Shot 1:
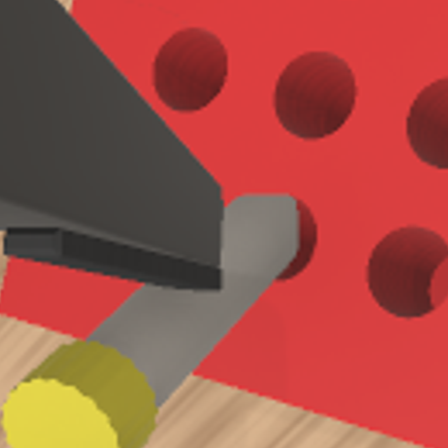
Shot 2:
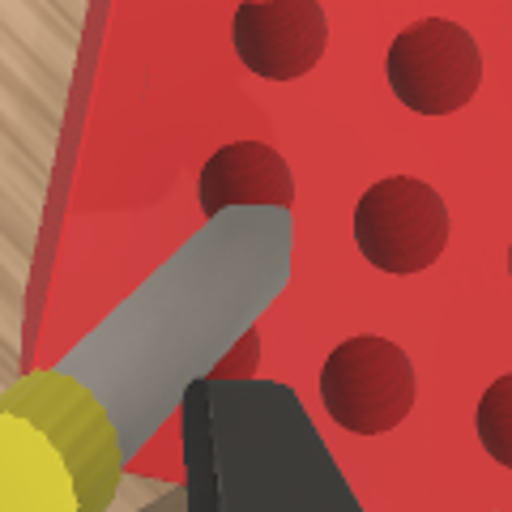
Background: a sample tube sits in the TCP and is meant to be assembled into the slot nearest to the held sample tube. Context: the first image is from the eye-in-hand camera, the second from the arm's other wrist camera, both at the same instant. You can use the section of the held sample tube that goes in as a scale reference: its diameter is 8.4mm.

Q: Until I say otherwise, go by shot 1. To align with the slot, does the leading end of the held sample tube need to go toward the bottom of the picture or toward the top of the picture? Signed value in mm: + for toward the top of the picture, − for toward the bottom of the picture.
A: -3.6

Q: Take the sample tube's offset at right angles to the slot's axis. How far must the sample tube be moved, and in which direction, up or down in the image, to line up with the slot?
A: 3.6 mm down

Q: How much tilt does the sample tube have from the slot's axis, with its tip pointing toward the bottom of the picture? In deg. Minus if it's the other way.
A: -29

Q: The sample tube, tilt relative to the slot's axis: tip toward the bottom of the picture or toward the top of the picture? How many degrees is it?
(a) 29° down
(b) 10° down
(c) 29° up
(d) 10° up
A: c

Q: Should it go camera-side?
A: No.

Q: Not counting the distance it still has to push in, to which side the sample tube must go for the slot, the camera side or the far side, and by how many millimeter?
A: To the far side, 0.8 mm.
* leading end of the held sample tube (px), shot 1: [287, 204]
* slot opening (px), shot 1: [276, 237]
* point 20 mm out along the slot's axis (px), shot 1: [187, 211]
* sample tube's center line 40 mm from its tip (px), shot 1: [100, 396]
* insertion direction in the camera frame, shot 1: [0.43, 0.04, 0.90]
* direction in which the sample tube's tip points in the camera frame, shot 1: [0.40, -0.47, 0.78]
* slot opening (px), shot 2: [246, 189]
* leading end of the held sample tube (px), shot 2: [282, 217]
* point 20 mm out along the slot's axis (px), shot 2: [268, 301]
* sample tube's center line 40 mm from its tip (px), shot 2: [62, 442]
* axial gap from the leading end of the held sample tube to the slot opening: 1.7 mm
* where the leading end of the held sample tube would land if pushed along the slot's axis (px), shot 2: [280, 208]
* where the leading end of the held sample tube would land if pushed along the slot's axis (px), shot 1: [294, 206]

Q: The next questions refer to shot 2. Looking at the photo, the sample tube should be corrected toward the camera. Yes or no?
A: Yes
